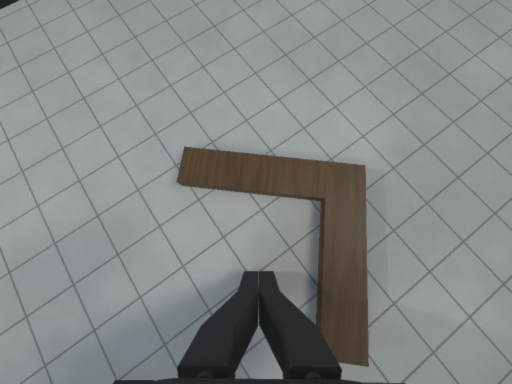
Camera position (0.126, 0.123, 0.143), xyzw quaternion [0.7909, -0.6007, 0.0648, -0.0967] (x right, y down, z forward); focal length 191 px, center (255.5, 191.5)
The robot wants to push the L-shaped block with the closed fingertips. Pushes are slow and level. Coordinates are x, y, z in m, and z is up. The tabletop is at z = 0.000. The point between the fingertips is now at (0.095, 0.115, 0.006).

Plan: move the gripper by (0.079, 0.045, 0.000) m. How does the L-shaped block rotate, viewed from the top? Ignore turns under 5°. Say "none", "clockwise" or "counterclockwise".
clockwise
